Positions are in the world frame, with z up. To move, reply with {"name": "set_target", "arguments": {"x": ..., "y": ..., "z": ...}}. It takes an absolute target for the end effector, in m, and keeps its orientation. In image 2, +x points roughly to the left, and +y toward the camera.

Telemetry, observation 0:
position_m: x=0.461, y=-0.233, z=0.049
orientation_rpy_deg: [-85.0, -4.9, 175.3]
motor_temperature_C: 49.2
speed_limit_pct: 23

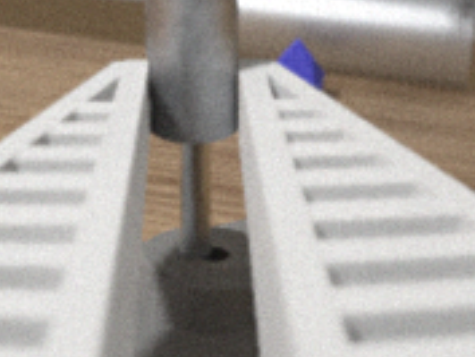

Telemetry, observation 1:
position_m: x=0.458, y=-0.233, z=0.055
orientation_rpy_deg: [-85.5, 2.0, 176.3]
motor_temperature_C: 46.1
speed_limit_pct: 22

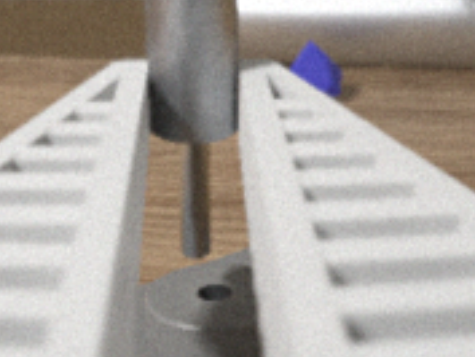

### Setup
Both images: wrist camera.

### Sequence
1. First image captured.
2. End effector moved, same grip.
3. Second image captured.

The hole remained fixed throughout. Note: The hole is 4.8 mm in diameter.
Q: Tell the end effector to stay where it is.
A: {"name": "set_target", "arguments": {"x": 0.458, "y": -0.233, "z": 0.055}}

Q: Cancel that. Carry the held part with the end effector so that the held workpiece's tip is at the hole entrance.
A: {"name": "set_target", "arguments": {"x": 0.456, "y": -0.234, "z": 0.049}}
